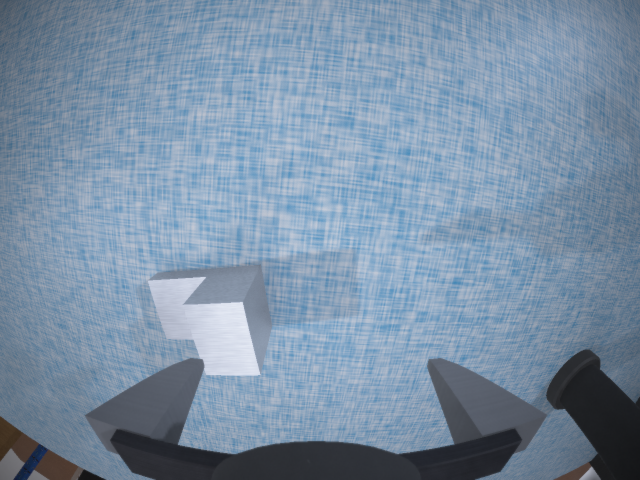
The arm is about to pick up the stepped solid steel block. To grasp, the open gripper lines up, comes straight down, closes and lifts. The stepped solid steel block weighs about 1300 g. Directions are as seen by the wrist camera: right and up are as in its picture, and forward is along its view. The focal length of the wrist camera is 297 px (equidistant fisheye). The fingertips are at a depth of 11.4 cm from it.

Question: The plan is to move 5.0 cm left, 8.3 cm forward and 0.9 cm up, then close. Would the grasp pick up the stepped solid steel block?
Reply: Yes.

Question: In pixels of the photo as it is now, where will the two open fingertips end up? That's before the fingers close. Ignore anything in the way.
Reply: (182, 299) and (314, 304)

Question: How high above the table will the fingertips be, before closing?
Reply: 2.6 cm

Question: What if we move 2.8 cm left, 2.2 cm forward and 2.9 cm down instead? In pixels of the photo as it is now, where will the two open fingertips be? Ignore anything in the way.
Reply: (178, 389) and (356, 399)

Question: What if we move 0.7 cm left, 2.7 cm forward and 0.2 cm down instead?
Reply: (210, 345) and (397, 347)
